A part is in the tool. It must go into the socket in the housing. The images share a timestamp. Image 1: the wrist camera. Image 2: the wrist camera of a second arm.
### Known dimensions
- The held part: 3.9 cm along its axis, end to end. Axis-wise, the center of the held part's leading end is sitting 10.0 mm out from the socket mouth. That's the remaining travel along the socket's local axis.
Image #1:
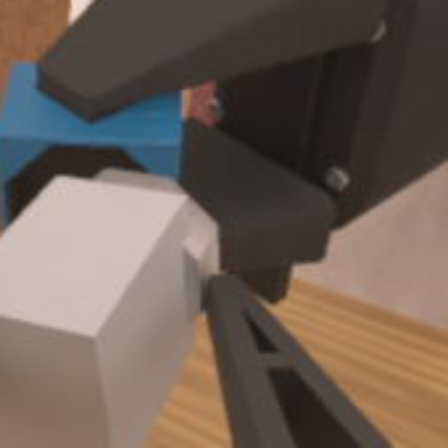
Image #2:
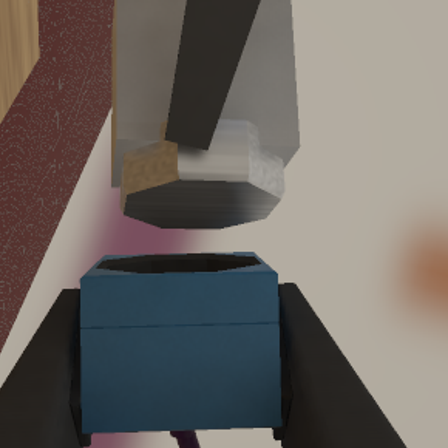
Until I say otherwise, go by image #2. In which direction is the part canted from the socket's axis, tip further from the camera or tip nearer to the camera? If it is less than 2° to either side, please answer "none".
Nearer

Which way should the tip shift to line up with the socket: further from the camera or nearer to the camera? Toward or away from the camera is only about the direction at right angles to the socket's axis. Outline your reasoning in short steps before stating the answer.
Image #2: tip at (200, 207), socket at (179, 262)
Image #1: tip at (145, 237), socket at (86, 214)
Let g be the gap along the axis, d the offset away from image #2's camera, and s the offset to the right in image #2
s ≈ 3.8 mm
In image #2 it looks 8.7 mm out along the axis: 0.99 g + 0.11 d = 8.7
In image #1 it looks 10.1 mm across the axis (right is positive): -0.99 d - 0.1 s = 10.1
Solving: g = 10.0 mm, d = -10.6 mm
=> Further

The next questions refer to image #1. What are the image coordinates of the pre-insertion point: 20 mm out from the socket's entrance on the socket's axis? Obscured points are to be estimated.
(75, 292)

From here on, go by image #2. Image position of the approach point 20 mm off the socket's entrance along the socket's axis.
(177, 149)

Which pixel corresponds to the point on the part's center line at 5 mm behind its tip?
(199, 178)

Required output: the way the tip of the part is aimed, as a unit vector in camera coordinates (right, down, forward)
[0.02, 0.92, -0.39]

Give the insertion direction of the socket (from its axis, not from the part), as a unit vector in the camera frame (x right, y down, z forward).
[0.02, 1.00, -0.04]

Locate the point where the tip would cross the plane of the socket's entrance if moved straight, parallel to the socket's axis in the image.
(201, 269)

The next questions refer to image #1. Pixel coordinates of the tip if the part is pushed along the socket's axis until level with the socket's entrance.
(148, 200)

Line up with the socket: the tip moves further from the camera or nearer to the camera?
Further

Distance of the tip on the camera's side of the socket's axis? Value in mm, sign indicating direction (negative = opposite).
4.3
